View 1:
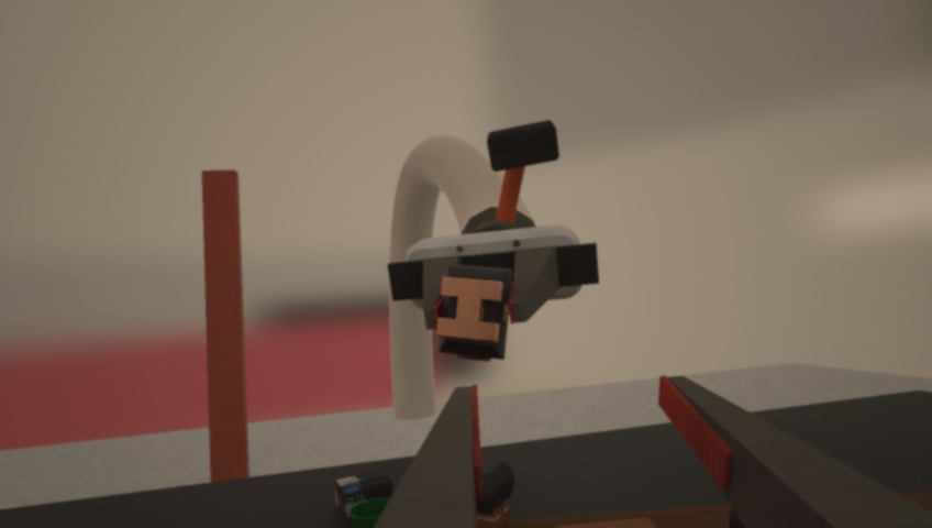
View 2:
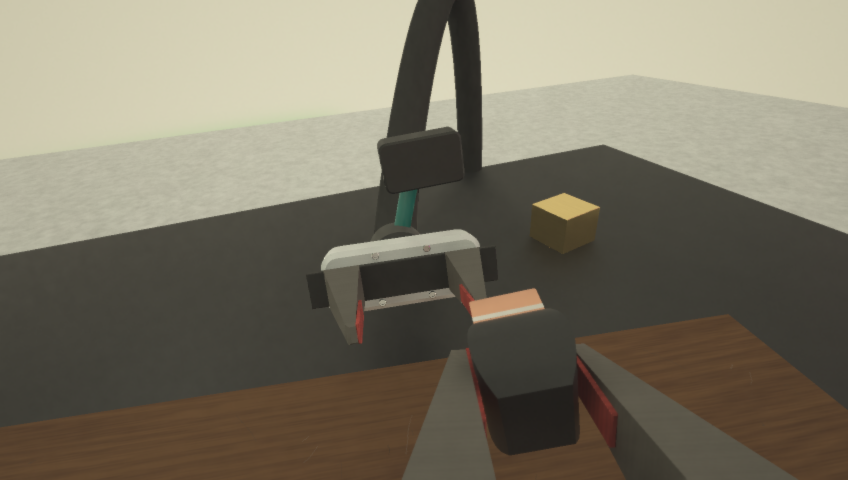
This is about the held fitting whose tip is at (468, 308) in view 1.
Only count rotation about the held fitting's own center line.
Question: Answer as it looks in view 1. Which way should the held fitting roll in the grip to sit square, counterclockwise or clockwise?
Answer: Counterclockwise

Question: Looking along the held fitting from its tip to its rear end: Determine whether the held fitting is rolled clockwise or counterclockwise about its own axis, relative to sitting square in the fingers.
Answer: Clockwise

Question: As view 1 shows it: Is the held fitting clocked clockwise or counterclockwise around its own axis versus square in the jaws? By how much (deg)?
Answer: 10° clockwise

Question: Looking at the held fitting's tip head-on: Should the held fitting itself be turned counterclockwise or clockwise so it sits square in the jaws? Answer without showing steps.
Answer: Counterclockwise

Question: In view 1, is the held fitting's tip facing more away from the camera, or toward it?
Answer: Toward
